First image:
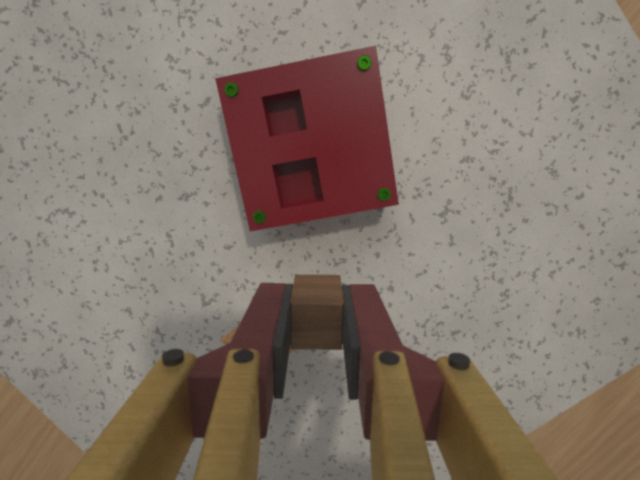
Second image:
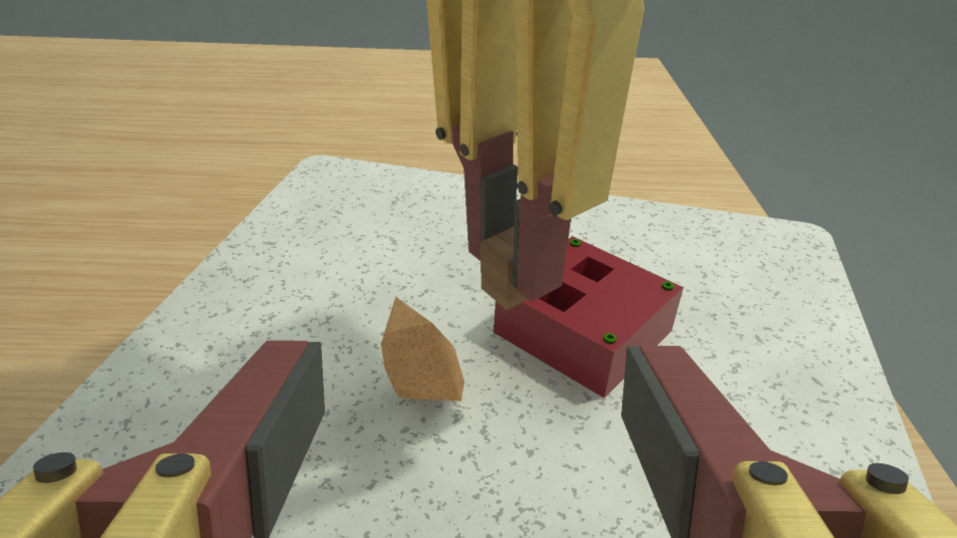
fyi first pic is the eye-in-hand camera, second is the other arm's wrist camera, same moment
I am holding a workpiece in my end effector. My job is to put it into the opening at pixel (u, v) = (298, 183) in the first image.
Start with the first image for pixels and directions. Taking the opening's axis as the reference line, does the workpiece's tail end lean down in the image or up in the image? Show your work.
Leading end at [317, 294]
20 mm back along its center line: [316, 321]
If it were straight, that would be at [315, 316]
The difference has a component of 4.3 px down in the image
At about 2.94 px/mm, that's 4.3 / 2.94 = 1.5 mm
Its tail end leans asin(1.5 / 20) = 4° that way, so its leading end points up in the image
Answer: Down

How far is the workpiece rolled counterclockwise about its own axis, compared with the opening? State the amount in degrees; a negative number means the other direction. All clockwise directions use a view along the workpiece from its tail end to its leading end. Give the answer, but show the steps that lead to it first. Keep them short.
Across its leading end, its midline runs from [296, 294] to [338, 295]
Matched to the opening, that would run from [296, 298] to [337, 291]
So it's rolled about 11° clockwise
Answer: -11

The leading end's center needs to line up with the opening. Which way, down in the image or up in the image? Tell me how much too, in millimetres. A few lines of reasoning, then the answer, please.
Leading end at [317, 294], opening at [298, 183]
Gap along the axis ≈ 24.3 mm
Pushed straight in, it lands at [318, 274]
Its miss has a component of 91.7 px down in the image
Scale that way ≈ 2.36 px/mm
Offset = 91.7 / 2.36 = 38.9 mm
Answer: 38.9 mm up
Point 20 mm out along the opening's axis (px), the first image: [294, 187]
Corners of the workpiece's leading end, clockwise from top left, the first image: [296, 275], [338, 275], [337, 313], [296, 313]
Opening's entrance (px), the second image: [559, 294]
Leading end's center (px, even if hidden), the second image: [509, 291]
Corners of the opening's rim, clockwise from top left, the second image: [531, 294], [554, 277], [586, 294], [564, 312]
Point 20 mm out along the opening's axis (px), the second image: [564, 258]
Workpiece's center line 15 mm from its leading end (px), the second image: [510, 262]
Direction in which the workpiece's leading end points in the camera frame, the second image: [0.01, 0.78, 0.63]
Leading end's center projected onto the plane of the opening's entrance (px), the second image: [505, 338]

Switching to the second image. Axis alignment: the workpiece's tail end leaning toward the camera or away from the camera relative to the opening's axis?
Toward

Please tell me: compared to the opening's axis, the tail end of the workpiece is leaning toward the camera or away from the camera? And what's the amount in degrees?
4° toward
